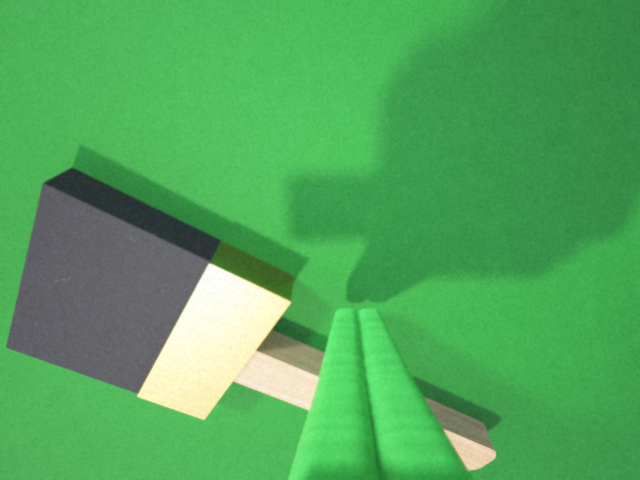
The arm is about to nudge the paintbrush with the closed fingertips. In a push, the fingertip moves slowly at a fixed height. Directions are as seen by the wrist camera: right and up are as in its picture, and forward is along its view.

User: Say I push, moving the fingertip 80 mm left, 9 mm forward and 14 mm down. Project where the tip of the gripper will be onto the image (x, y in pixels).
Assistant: (123, 353)

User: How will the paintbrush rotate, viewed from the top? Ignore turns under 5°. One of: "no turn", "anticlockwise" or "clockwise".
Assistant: anticlockwise
